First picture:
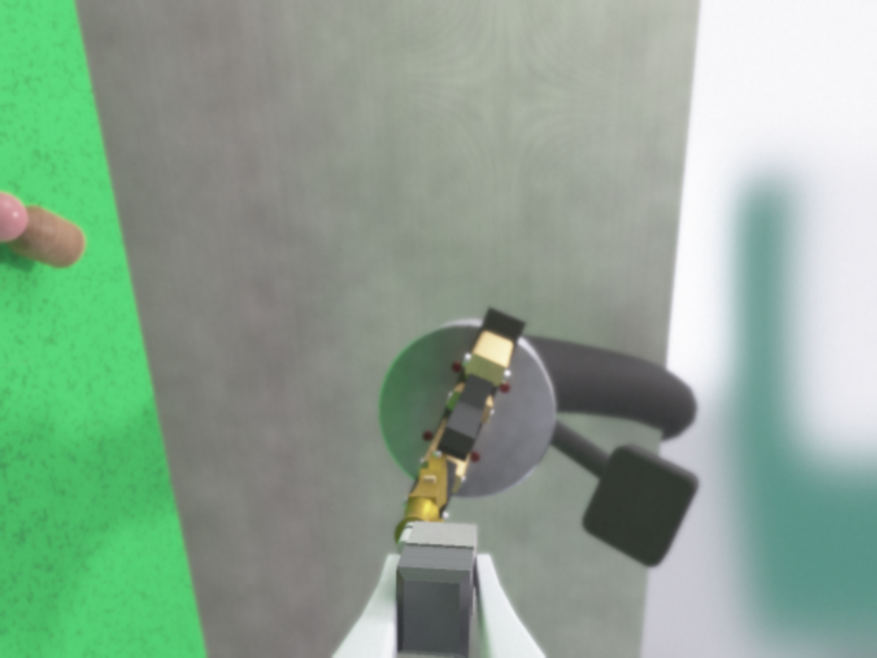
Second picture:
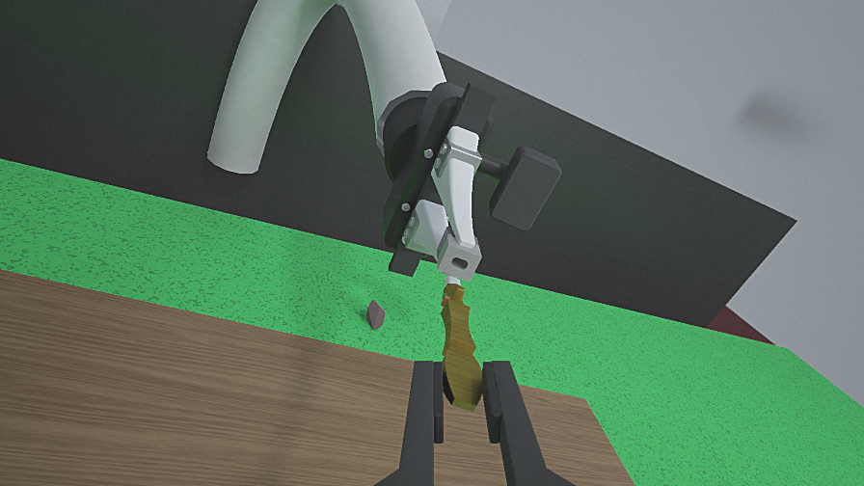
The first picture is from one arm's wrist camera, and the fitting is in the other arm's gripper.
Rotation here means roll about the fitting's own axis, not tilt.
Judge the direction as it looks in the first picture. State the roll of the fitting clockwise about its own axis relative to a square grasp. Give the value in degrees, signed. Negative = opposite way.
-22
